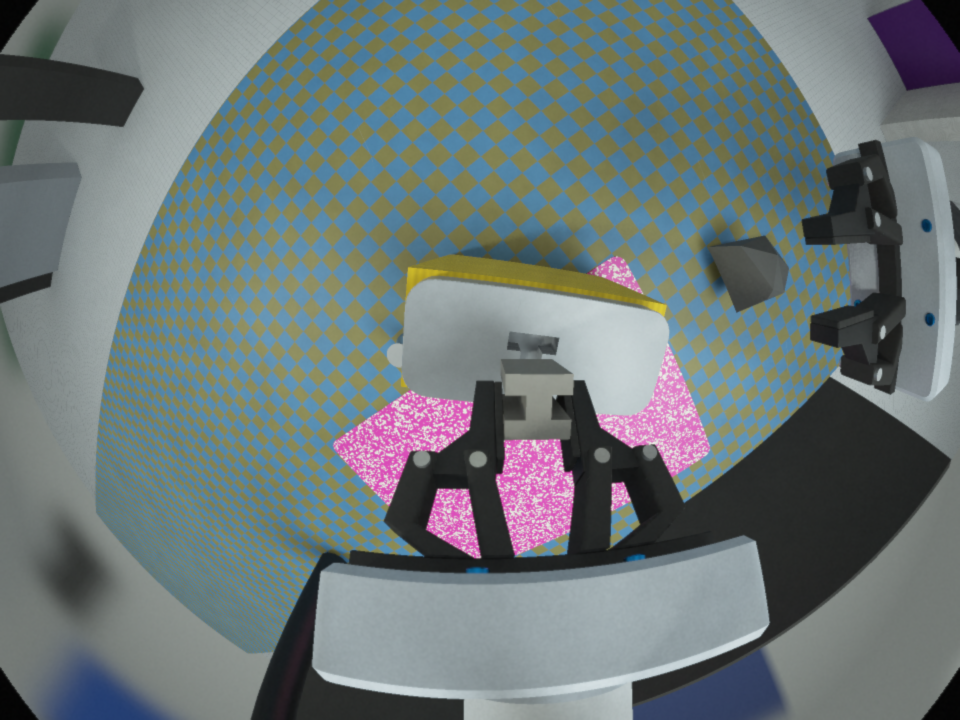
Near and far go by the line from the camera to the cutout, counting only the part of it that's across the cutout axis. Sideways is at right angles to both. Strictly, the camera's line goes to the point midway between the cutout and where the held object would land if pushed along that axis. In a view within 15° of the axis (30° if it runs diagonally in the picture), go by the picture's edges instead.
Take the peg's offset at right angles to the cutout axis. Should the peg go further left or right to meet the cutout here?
right

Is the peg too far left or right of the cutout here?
left

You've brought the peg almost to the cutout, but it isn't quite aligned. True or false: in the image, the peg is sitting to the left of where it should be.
True

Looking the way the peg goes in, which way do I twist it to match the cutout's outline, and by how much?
Clockwise, 6.9°

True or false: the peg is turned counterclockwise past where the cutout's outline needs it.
True

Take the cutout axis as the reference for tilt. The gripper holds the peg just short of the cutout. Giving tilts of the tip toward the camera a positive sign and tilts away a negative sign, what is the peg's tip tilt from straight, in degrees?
-12.1°

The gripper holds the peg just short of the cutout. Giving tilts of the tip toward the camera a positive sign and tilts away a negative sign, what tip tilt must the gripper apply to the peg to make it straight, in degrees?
+12.1°

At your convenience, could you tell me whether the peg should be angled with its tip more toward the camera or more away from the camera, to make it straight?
Toward

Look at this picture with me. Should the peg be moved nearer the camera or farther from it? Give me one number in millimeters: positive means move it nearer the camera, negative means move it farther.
+1.8 mm
